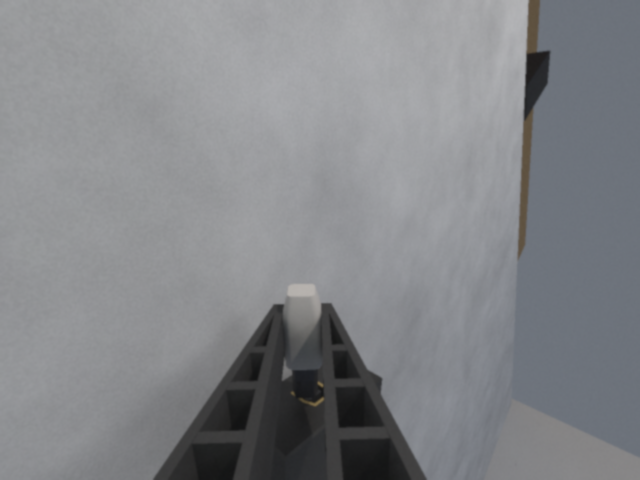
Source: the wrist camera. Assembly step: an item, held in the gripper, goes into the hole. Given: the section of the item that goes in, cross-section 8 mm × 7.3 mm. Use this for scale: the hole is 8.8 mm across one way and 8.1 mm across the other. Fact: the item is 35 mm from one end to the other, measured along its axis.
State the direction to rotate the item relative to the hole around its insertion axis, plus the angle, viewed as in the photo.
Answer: counterclockwise, 46.5°
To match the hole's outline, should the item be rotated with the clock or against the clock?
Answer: against
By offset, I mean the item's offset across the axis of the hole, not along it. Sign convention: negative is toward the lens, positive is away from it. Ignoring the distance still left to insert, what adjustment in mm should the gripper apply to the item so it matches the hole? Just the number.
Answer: 3
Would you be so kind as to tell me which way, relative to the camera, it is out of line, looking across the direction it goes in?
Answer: Toward the camera
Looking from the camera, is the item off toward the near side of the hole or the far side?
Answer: Near side
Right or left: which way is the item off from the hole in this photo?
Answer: It's off to the left.
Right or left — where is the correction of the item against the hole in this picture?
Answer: Right
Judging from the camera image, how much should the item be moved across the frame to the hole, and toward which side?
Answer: 2 mm toward the right
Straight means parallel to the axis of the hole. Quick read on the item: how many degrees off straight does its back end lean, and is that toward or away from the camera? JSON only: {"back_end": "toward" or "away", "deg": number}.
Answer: {"back_end": "toward", "deg": 3.6}
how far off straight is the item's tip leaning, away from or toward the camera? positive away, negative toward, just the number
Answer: +3.6°
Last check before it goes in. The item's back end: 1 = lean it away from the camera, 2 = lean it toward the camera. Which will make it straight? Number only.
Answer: 1
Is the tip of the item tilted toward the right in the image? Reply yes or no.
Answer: yes
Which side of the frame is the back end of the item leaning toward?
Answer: Left
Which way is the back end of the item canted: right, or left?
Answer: It's canted left.
